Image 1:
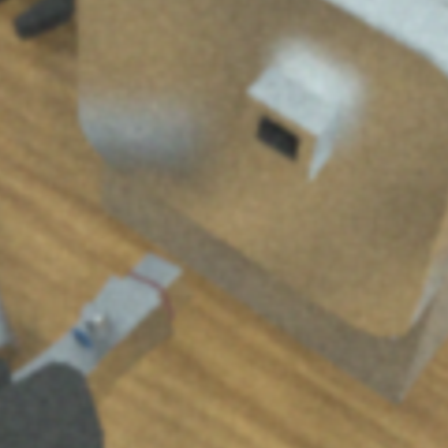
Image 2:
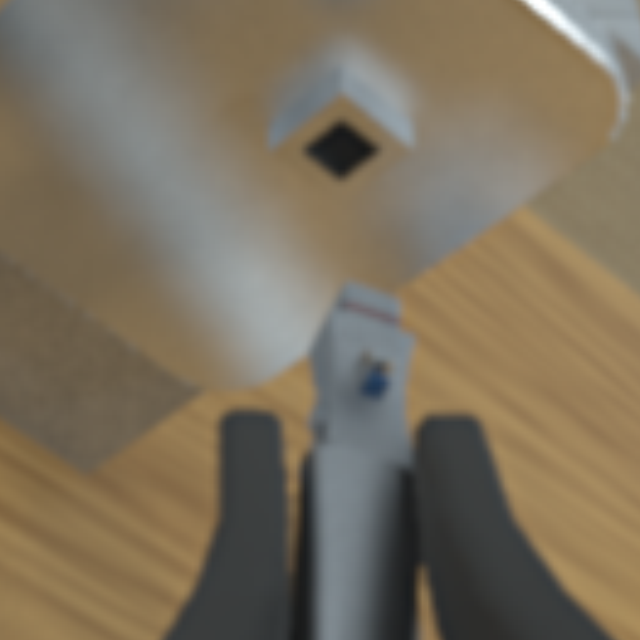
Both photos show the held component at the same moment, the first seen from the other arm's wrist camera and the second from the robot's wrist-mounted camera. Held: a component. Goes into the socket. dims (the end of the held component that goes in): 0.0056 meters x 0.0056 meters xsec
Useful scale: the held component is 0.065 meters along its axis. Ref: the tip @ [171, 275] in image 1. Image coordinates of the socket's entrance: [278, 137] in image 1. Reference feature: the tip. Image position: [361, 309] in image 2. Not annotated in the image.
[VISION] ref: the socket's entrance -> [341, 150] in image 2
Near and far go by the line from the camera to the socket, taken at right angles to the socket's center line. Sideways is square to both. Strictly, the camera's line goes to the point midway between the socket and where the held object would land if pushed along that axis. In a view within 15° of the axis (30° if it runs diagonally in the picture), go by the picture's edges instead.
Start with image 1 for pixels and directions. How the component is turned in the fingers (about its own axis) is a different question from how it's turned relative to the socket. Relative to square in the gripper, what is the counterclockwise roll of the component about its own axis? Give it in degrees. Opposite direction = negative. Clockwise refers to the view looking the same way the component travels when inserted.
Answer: -20

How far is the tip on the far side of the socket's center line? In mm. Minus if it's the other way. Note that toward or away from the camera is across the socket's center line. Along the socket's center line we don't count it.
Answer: -0.9

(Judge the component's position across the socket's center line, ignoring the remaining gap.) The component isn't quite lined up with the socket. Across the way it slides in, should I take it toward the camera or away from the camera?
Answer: away

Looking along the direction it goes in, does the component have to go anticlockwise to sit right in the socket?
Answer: No

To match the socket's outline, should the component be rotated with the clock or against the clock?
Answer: with

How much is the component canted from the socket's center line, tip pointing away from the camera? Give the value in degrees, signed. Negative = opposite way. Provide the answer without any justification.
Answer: -1

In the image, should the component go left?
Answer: Yes
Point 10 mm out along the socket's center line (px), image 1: [232, 190]
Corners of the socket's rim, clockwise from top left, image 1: [260, 111], [301, 136], [295, 164], [255, 139]
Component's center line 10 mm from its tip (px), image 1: [116, 332]
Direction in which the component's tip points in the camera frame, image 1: [0.64, -0.61, 0.47]
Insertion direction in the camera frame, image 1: [0.59, -0.63, 0.50]
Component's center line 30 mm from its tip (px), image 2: [357, 542]
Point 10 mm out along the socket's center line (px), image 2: [343, 208]
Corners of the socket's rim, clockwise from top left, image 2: [298, 150], [341, 116], [383, 150], [340, 183]
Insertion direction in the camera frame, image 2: [0.15, -0.63, 0.77]
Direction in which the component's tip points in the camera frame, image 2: [0.20, -0.60, 0.78]
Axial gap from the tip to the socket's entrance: 24.8 mm
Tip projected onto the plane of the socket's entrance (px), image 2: [354, 154]
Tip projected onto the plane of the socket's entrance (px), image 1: [287, 141]

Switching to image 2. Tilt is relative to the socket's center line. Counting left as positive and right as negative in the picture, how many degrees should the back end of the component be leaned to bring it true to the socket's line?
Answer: -2°
